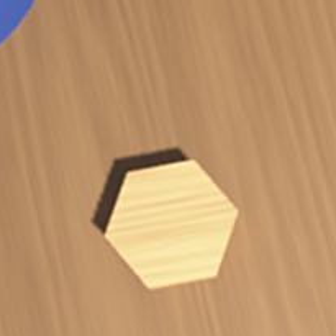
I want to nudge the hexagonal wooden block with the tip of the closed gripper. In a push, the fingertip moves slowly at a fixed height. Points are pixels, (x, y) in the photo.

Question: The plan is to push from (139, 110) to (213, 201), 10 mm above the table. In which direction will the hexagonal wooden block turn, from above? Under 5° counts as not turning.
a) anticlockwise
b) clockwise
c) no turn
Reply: b
